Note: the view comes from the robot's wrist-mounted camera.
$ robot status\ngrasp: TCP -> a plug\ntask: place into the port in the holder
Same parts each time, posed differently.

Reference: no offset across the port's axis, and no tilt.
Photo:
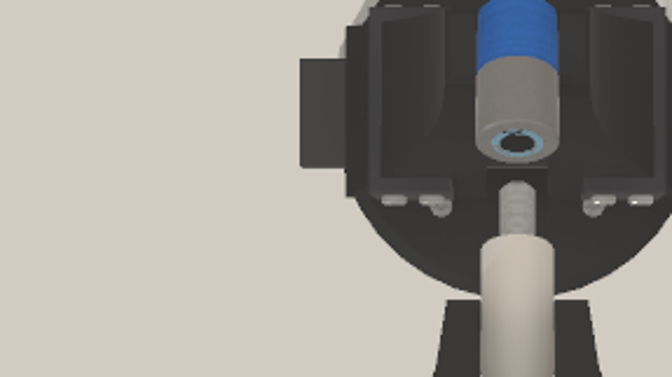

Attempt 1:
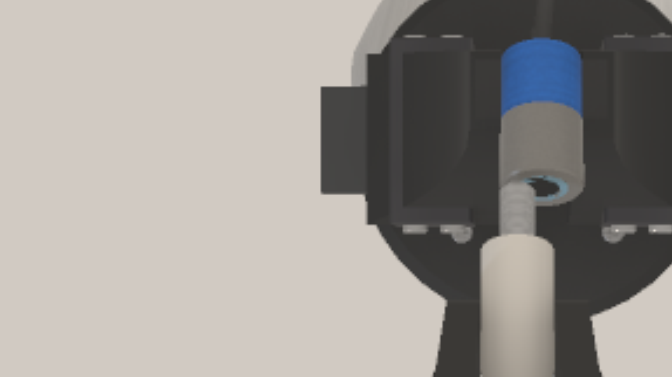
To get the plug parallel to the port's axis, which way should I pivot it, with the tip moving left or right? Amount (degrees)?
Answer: 0°
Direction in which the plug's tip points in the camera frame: [0.00, -0.91, 0.41]
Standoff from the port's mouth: 1.9 mm

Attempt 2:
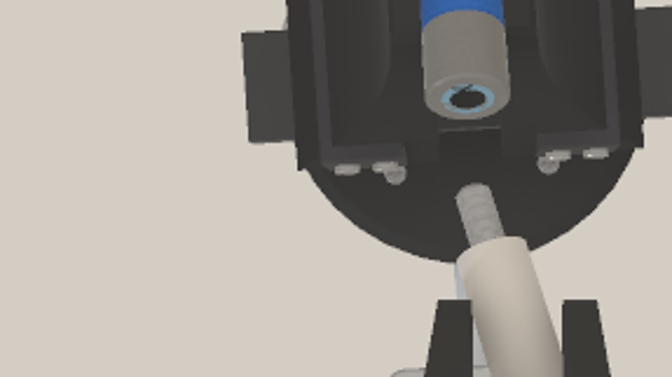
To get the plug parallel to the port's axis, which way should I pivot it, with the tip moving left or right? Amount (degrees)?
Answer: Right, 12°
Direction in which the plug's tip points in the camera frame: [-0.29, -0.90, 0.32]
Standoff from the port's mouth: 14.5 mm

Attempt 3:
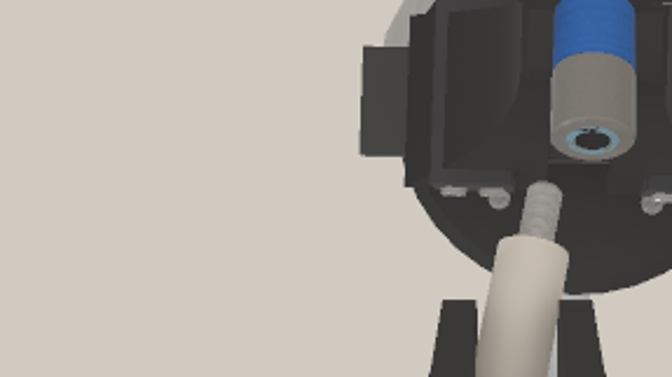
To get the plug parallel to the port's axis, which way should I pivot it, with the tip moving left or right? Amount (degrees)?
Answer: Left, 8°
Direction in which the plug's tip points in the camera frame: [0.18, -0.91, 0.36]
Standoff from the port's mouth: 8.5 mm

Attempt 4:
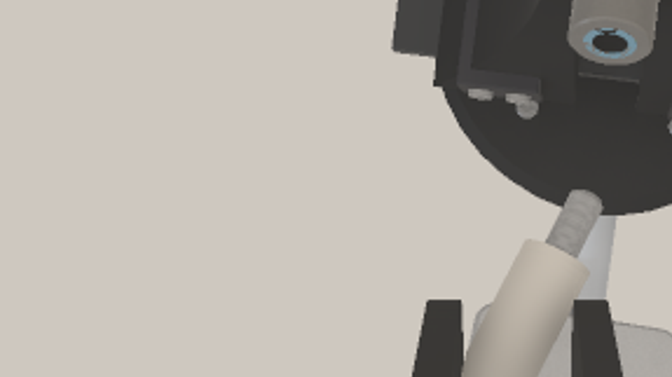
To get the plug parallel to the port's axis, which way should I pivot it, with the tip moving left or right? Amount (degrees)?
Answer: Left, 19°
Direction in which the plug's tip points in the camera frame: [0.45, -0.87, 0.21]
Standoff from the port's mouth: 24.7 mm

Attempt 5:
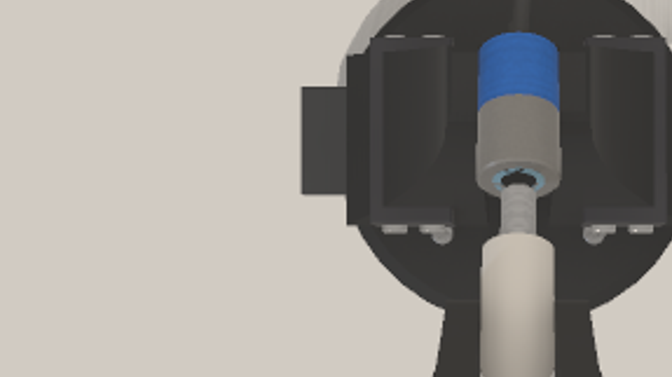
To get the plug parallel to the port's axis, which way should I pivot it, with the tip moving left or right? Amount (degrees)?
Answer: 0°
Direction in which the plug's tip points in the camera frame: [0.01, -0.89, 0.46]
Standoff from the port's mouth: 2.7 mm
